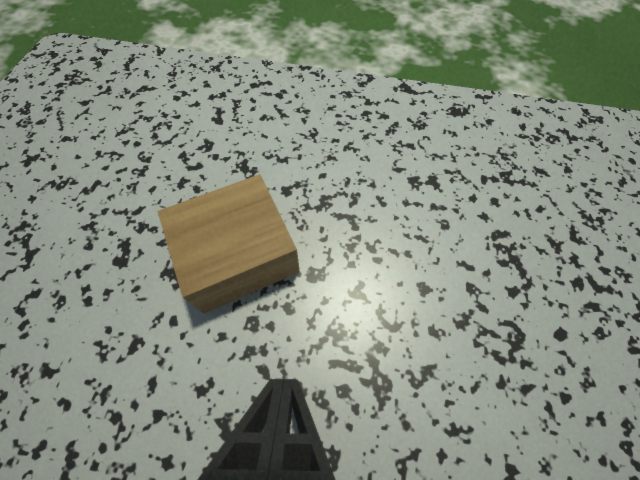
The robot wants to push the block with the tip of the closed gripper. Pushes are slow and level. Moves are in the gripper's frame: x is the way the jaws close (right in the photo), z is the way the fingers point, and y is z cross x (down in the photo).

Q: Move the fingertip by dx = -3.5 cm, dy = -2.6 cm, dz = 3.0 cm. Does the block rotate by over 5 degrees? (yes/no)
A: yes
